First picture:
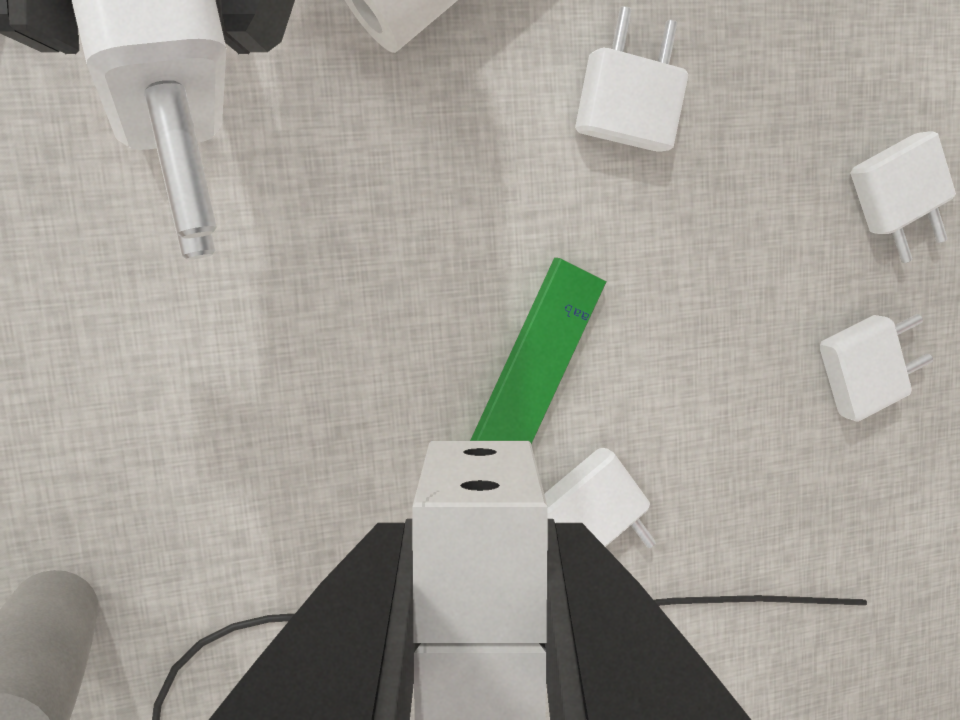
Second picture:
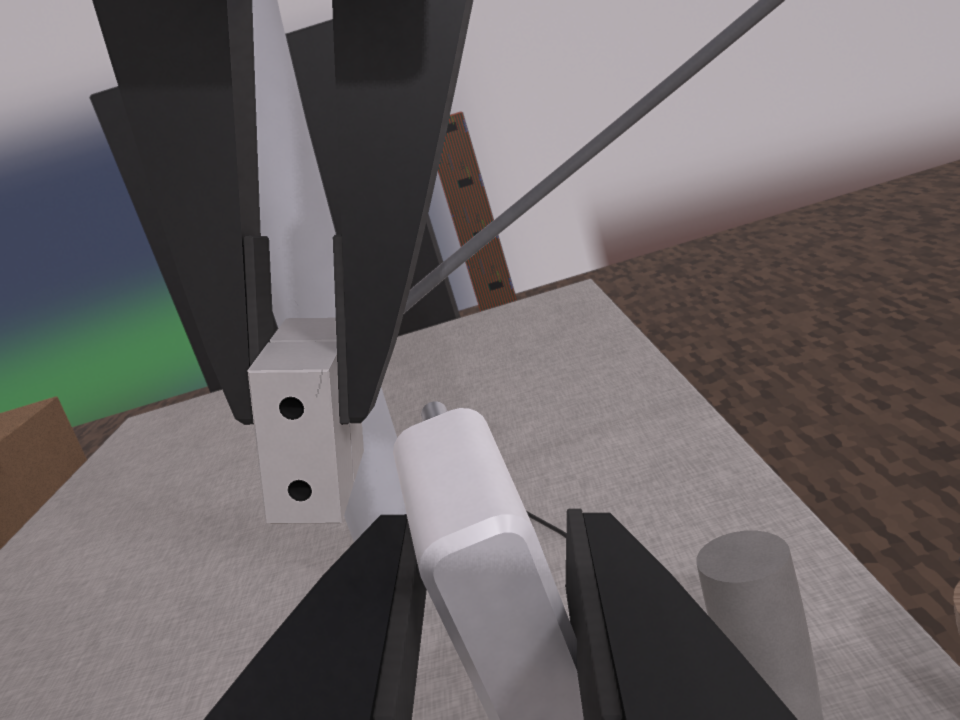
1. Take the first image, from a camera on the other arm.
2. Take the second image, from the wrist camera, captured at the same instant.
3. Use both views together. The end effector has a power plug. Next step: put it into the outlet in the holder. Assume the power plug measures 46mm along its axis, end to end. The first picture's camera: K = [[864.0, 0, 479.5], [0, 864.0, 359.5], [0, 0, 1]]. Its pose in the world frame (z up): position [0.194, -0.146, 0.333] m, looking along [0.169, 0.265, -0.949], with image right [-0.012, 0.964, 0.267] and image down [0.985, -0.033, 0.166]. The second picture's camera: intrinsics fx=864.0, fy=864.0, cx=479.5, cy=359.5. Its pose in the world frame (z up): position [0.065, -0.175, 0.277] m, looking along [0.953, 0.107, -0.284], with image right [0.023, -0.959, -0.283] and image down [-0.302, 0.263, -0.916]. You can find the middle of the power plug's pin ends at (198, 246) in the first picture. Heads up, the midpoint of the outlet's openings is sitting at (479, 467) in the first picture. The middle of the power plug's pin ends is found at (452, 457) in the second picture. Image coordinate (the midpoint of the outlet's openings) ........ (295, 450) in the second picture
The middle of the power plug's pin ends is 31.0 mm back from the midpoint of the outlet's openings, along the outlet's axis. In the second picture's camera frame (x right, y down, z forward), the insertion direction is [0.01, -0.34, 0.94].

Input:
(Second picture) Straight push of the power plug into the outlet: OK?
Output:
No. Swing the power plug's rear end 13° left, pivoting on its leading end. Roll it 18° clockwise, as seen from its rear end. Move the power plug 28.3 mm left and 23.6 mm to the far side. Then push it straight in.

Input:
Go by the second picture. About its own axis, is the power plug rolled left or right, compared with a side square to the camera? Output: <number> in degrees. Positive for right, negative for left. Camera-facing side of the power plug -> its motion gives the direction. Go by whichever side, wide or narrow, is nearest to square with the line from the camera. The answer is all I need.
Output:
-3

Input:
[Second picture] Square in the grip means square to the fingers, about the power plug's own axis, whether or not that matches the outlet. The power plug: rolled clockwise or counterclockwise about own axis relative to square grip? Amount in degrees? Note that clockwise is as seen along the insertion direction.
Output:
counterclockwise, 18°
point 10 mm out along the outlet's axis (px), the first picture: (479, 397)
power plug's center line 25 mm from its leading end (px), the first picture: (152, 43)
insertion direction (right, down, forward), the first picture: [0.00, 0.99, 0.13]
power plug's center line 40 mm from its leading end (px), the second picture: (506, 615)
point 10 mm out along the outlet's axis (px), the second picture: (285, 472)
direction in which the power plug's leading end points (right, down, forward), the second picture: [-0.20, -0.40, 0.89]
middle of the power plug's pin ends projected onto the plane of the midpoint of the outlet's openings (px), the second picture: (459, 388)
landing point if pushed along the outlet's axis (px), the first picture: (208, 493)

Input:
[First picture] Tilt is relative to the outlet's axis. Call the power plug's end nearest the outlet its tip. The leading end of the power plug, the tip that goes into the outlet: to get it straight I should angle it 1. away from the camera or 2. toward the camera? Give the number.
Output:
1

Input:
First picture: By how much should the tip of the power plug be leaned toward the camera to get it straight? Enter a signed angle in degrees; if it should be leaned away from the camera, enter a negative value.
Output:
-6°
